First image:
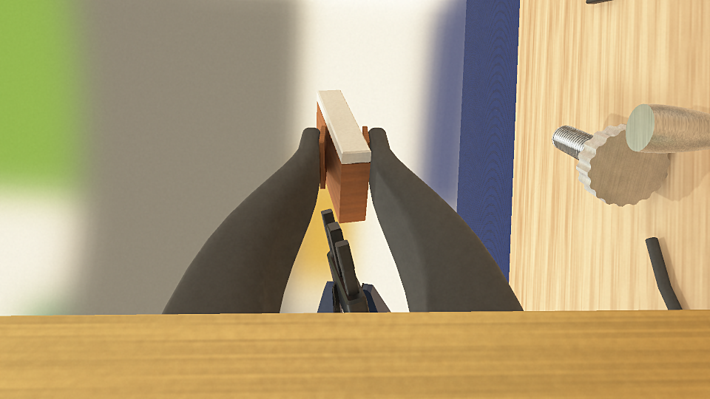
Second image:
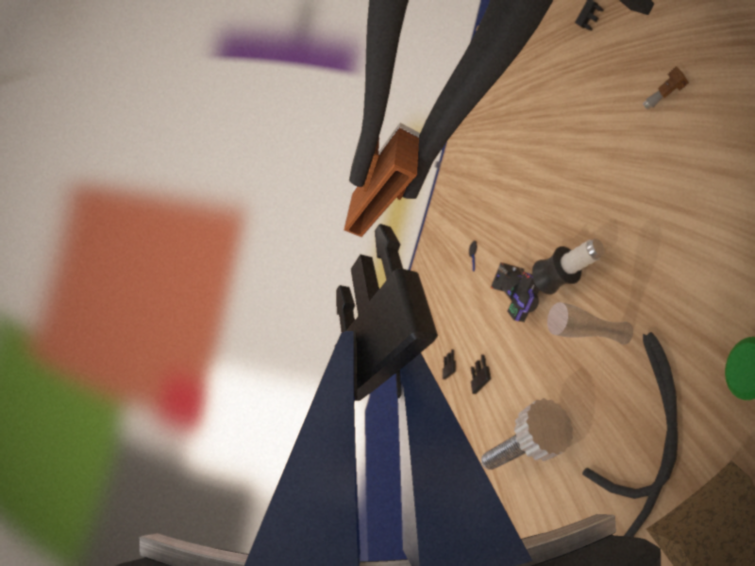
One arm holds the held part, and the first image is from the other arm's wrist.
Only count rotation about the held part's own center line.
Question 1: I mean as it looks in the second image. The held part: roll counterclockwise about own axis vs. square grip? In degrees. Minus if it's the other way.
-26

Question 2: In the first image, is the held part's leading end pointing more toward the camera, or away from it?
Toward

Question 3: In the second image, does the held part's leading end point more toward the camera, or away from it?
Away

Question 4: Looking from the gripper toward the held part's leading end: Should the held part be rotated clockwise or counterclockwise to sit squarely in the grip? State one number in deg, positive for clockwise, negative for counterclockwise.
-26

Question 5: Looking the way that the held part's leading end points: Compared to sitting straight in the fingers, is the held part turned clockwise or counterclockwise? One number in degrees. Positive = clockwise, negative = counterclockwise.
+26

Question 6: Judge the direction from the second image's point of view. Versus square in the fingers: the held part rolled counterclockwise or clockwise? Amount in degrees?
26° clockwise
